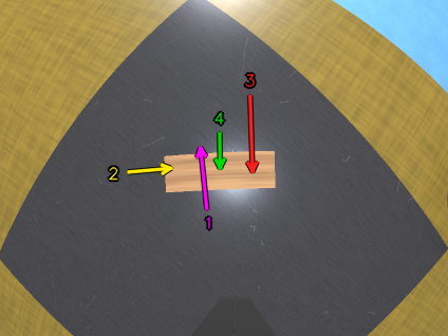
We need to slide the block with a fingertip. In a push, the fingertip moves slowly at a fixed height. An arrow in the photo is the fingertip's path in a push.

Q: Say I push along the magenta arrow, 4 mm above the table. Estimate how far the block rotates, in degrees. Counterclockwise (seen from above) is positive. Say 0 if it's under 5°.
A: -44
